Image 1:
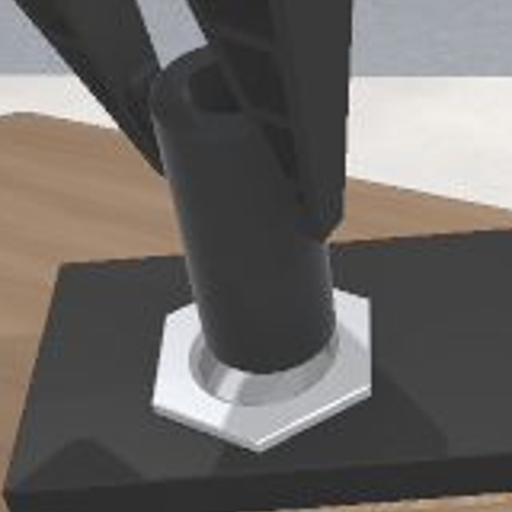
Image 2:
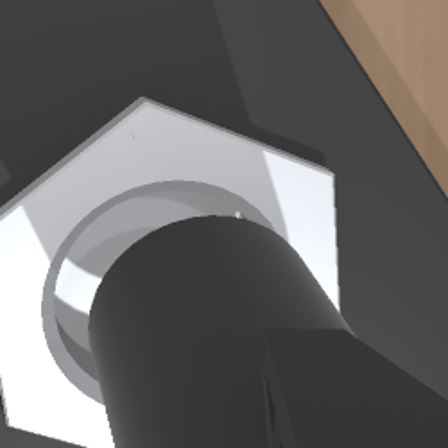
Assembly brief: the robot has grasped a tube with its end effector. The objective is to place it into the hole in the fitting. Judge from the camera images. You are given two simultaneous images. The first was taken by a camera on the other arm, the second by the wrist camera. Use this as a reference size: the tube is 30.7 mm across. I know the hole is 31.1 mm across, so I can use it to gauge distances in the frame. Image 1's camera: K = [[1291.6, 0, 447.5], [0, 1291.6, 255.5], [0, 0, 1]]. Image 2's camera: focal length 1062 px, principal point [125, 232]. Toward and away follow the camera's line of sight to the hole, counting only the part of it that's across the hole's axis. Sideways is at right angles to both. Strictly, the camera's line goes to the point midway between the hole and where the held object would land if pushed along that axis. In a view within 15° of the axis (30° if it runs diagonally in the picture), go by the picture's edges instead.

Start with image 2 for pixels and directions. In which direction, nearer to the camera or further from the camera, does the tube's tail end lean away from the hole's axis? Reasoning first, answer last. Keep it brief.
If it were straight, the tube would be seen about 29° from end-on
It's seen about 32° from end-on
Its tail end leans 32 - 29 = 3° further from the camera, so its leading end points nearer to the camera
Final answer: further

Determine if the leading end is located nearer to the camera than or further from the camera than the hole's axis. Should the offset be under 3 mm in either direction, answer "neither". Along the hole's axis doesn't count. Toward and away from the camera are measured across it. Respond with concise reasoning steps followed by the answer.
Image 2: leading end at [203, 321], hole at [169, 302]
Image 1: leading end at [269, 322], hole at [264, 349]
Let g be the gap along the axis, d the offset away from image 2's camera, and s the offset to the right in image 2
s ≈ 2.7 mm
In image 2 it looks 4.3 mm out along the axis: 0.46 g + 0.89 d - 0.02 s = 4.3
In image 1 it looks 5.8 mm out along the axis: 0.71 g - 0.24 d + 0.66 s = 5.8
Solving: g = 6.2 mm, d = 1.7 mm
Final answer: neither

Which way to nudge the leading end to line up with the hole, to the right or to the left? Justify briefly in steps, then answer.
Leading end at [203, 321], hole at [169, 302]
Gap along the axis ≈ 6.2 mm
Pushed straight in, it lands at [191, 302]
Its miss has a component of 19.8 px to the right
Scale that way ≈ 7.3 px/mm
Offset = 19.8 / 7.3 = 2.7 mm
Final answer: left

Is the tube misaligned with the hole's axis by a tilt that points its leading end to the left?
no
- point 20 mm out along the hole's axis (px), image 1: [250, 286]
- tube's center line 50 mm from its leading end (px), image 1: [241, 160]
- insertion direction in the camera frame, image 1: [0.06, 0.74, 0.67]
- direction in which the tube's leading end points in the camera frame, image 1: [0.02, 0.69, 0.72]
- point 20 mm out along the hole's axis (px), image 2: [207, 370]
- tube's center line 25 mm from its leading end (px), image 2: [253, 432]
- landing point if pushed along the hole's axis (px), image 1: [273, 340]

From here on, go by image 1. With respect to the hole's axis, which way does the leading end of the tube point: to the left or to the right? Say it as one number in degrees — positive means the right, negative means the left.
-1

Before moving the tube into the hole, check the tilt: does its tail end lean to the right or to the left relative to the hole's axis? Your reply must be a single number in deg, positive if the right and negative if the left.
1
